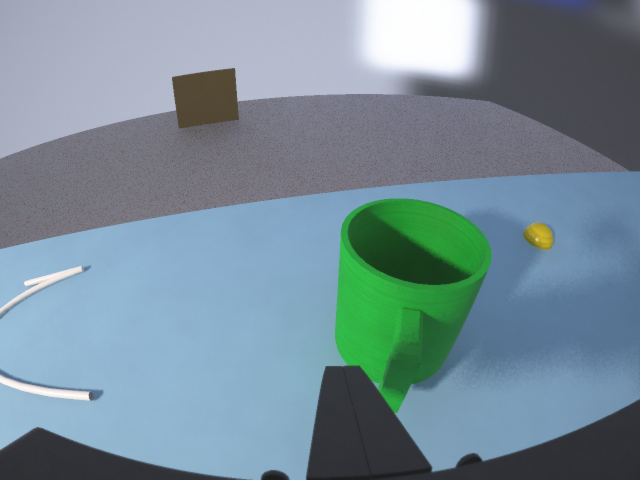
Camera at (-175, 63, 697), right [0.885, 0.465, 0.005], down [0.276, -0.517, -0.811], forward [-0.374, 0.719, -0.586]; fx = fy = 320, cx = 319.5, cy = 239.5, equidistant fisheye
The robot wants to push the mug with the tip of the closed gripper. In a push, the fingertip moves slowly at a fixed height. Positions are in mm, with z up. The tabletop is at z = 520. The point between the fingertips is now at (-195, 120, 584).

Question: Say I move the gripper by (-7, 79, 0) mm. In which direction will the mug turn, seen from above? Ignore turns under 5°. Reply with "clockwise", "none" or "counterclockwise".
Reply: clockwise

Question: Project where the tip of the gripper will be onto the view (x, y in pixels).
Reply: (390, 264)

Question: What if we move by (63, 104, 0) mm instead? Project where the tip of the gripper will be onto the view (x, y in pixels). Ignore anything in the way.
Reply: (511, 272)

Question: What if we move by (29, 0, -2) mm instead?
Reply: (410, 413)
